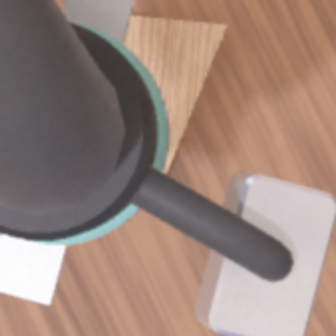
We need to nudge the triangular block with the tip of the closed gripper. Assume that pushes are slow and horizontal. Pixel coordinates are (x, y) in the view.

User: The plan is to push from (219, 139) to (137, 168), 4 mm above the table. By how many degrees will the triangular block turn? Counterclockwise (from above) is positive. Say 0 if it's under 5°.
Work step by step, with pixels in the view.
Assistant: In the view, it goes mostly left.
The center of mass is at (167, 80).
The push's line passes below the center of mass.
Pushing left, below the center of mass, turns it clockwise.
Answer: -18
